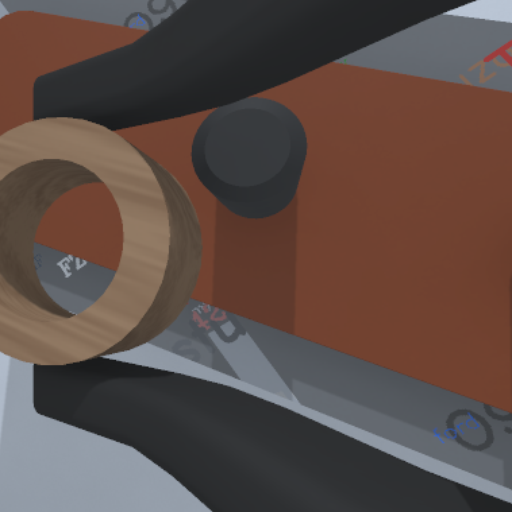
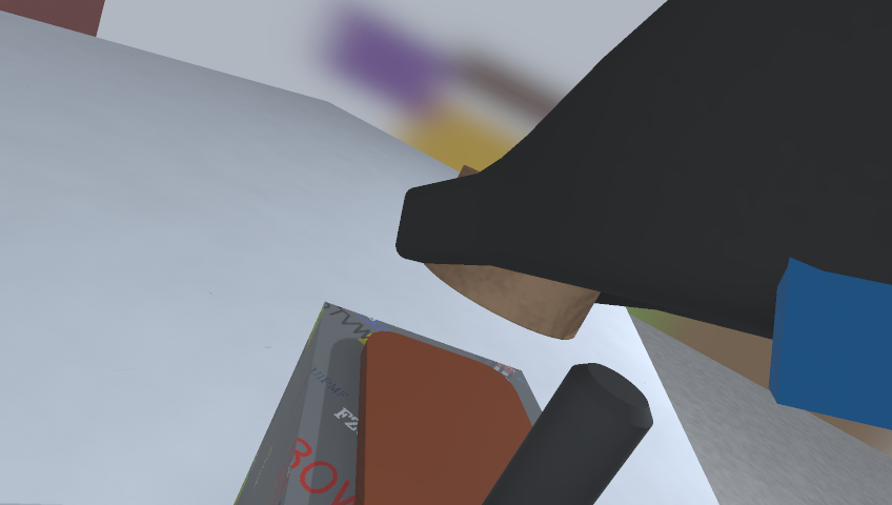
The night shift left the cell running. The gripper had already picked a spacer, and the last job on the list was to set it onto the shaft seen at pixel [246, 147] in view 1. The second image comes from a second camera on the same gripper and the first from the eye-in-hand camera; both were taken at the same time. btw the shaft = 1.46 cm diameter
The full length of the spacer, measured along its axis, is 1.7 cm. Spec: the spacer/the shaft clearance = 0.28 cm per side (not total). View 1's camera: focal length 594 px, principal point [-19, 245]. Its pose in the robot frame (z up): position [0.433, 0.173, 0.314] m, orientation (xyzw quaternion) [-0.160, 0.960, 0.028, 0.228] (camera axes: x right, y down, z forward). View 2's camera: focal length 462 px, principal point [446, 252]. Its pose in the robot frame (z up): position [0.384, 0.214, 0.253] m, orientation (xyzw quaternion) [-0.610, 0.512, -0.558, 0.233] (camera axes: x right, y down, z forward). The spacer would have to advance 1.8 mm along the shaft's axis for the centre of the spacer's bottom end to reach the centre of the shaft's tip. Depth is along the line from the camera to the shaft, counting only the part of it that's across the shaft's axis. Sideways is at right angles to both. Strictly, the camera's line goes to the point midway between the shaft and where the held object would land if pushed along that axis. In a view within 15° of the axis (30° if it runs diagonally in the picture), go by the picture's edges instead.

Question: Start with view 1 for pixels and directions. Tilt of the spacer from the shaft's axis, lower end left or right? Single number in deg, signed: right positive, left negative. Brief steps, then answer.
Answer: Lower end at [94, 249]
10 mm back along its center line: [67, 244]
If it were straight, that would be at [73, 248]
The difference has a component of 6.5 px left
At about 7.23 px/mm, that's 6.5 / 7.23 = 0.9 mm
Its top leans asin(0.9 / 10) = 5° that way, so its lower end points right
Answer: 5
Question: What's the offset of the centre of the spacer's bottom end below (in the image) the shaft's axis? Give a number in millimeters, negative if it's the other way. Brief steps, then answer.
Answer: Lower end at [94, 249], shaft at [246, 147]
Gap along the axis ≈ 1.8 mm
Pushed straight on, it lands at [97, 249]
Its miss has a component of 95.9 px down in the image
Scale that way ≈ 6.97 px/mm
Offset = 95.9 / 6.97 = 13.8 mm
Answer: 13.8
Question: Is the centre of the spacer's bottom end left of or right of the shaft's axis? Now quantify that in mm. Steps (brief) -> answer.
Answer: Lower end at [94, 249], shaft at [246, 147]
Gap along the axis ≈ 1.8 mm
Pushed straight on, it lands at [97, 249]
Its miss has a component of 148.8 px left
Scale that way ≈ 7.25 px/mm
Offset = 148.8 / 7.25 = 20.5 mm
Answer: 20.5 mm left
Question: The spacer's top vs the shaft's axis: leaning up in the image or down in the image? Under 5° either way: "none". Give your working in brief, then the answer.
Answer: Lower end at [94, 249]
10 mm back along its center line: [67, 244]
If it were straight, that would be at [73, 248]
The difference has a component of 4.5 px up in the image
At about 7.5 px/mm, that's 4.5 / 7.5 = 0.6 mm
Its top leans asin(0.6 / 10) = 3° that way, so its lower end points down in the image
Answer: none
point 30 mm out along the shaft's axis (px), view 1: [230, 92]
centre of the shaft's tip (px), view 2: [617, 384]
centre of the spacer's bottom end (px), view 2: [495, 292]
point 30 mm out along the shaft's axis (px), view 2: [730, 222]
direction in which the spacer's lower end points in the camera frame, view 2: [-0.45, 0.88, 0.16]
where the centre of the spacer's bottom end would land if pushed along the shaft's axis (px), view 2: [491, 300]
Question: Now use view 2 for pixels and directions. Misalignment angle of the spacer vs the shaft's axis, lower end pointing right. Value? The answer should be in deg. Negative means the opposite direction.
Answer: 2
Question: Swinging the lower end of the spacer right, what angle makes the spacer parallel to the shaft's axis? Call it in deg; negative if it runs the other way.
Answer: -2
